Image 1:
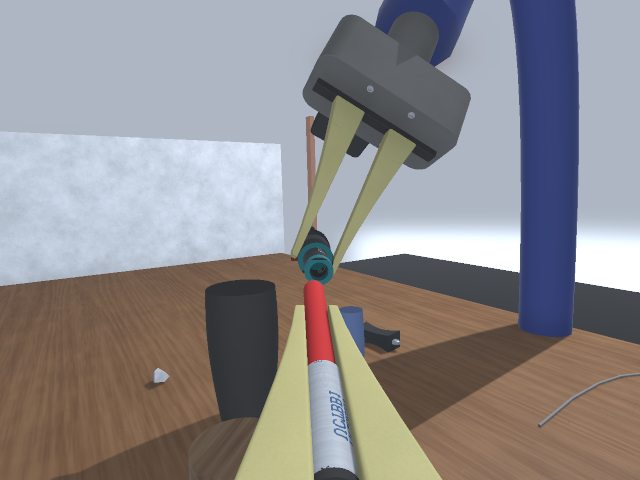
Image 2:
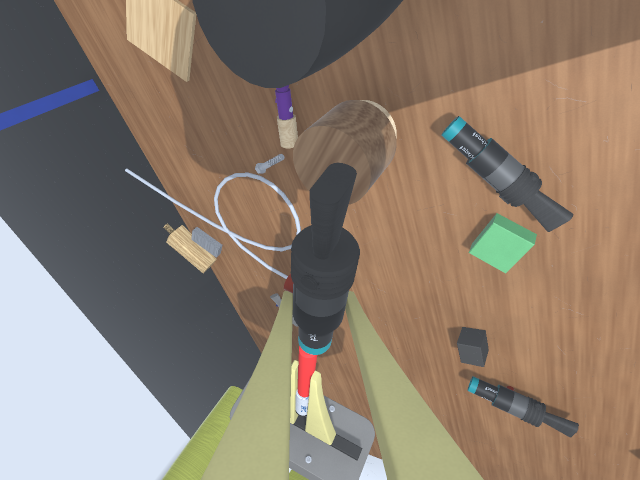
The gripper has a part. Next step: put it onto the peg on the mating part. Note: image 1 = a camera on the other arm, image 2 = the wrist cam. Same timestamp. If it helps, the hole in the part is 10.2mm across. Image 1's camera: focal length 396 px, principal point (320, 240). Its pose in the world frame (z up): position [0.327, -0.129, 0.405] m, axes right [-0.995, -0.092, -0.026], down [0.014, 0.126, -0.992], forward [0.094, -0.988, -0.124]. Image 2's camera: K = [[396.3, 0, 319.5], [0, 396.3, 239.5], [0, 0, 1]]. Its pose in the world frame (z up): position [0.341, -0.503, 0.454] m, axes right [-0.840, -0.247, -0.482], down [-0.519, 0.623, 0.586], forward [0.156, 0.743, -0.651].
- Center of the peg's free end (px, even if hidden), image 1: (313, 288)
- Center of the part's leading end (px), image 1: (319, 271)
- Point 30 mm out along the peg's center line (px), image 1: (311, 268)
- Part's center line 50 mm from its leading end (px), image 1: (313, 251)
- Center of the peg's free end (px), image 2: (308, 347)
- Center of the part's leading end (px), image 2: (314, 339)
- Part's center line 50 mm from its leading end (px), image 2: (322, 276)
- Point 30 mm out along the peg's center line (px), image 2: (310, 322)
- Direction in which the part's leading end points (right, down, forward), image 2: [-0.07, 0.66, 0.75]
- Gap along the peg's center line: 19.3 mm
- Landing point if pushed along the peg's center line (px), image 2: (313, 354)
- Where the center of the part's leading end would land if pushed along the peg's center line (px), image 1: (321, 284)
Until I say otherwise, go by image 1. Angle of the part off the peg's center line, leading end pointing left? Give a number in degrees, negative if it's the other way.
-2
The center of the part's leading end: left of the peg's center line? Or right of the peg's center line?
Right
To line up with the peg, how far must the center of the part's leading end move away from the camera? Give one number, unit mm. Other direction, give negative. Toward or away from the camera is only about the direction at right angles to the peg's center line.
1.6
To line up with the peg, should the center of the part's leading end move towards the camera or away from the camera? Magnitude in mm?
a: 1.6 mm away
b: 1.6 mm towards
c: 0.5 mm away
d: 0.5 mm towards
a
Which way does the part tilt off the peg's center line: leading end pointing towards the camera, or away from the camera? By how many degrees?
Towards, 4°
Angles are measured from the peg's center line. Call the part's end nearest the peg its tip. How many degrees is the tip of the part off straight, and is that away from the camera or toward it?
4°, toward the camera
